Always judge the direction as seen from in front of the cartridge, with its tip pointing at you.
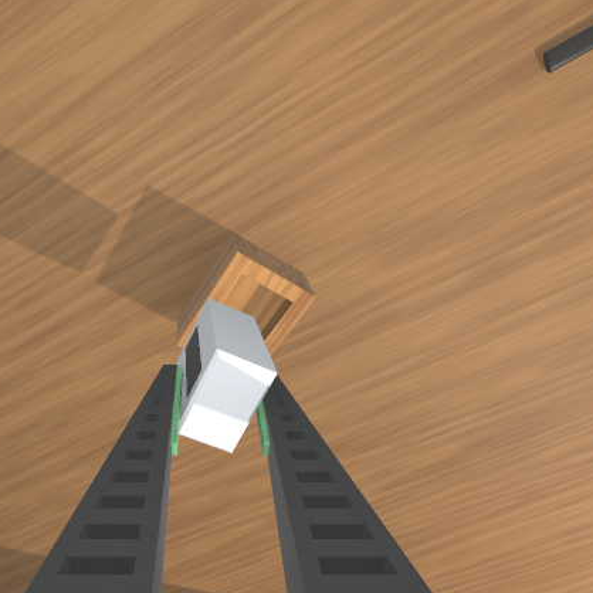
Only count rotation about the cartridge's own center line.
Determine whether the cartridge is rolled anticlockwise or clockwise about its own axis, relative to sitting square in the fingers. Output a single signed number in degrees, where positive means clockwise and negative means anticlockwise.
-24.9
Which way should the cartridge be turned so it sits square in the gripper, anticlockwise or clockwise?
Clockwise
